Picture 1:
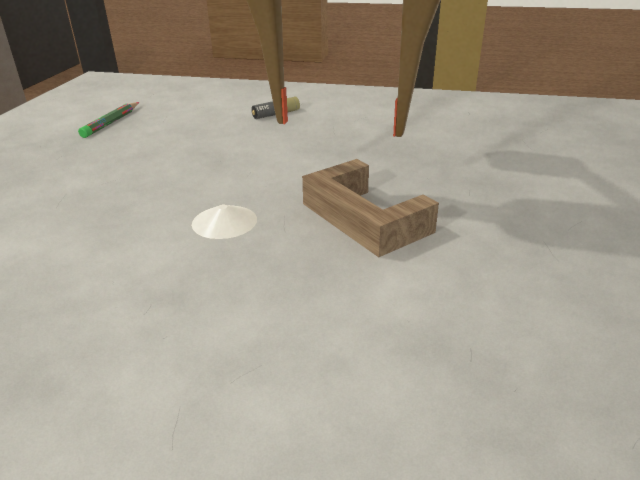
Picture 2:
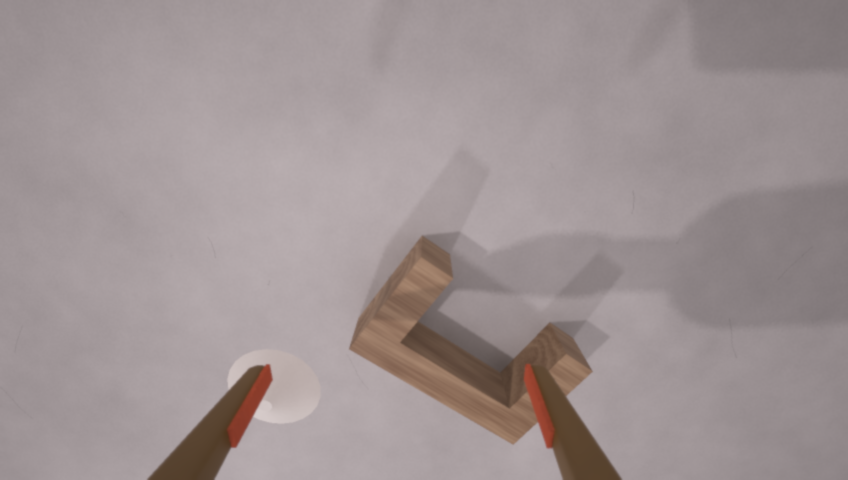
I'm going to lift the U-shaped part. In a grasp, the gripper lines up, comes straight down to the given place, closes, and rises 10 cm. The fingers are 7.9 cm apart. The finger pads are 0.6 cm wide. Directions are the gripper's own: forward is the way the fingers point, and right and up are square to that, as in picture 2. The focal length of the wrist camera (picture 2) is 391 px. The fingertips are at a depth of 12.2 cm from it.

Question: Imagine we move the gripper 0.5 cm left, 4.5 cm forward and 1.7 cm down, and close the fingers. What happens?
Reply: It's held firmly, and lifts cleanly.

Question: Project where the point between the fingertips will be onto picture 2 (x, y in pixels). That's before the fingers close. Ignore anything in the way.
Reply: (394, 334)

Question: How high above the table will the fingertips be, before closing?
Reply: 1.1 cm
